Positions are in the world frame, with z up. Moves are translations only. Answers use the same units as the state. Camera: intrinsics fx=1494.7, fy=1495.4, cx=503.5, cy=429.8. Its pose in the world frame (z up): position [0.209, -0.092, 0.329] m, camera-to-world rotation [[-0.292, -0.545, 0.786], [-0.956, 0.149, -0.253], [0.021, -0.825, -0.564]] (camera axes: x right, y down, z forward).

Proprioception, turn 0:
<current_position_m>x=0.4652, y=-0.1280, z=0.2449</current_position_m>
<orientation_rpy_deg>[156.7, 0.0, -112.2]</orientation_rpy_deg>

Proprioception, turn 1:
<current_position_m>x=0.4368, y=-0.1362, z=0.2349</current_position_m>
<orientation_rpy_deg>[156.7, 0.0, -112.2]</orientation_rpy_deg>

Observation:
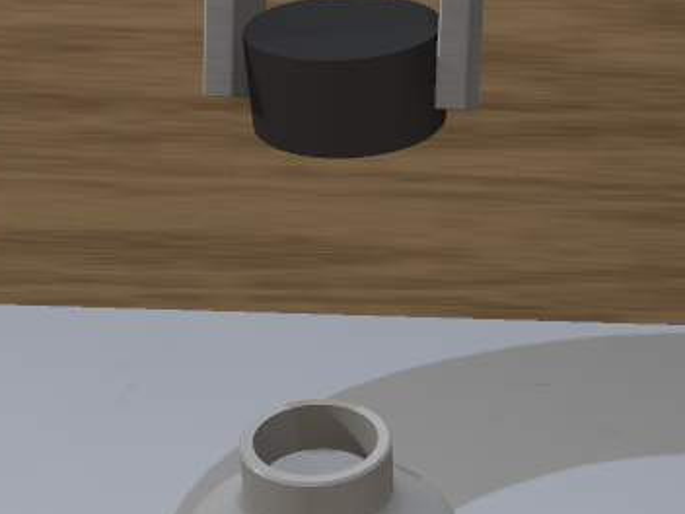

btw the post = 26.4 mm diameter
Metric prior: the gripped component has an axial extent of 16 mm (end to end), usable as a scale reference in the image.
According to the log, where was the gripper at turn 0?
x=0.4652, y=-0.1280, z=0.2449
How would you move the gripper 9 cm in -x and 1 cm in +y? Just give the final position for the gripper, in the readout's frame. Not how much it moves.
x=0.3468, y=-0.1262, z=0.2349
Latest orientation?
[156.7, 0.0, -112.2]
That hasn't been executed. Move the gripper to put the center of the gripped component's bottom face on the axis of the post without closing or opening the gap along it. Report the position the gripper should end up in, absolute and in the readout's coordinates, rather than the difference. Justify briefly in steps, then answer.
Now at x=0.4368, y=-0.1362, z=0.2349
Move by x=-0.0173, y=0.0117, z=0.0000
x: 0.4368 - 0.0173 = 0.4195
y: -0.1362 + 0.0117 = -0.1245
z: 0.2349 + 0.0000 = 0.2349
Answer: x=0.4195, y=-0.1245, z=0.2349
